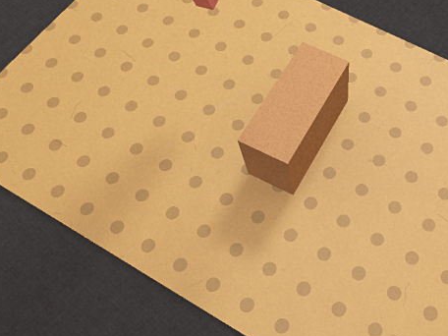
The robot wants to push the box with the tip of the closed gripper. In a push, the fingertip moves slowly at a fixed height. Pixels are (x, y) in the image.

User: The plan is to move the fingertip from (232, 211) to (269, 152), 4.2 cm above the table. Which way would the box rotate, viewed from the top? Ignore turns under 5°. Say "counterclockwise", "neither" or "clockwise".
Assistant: neither
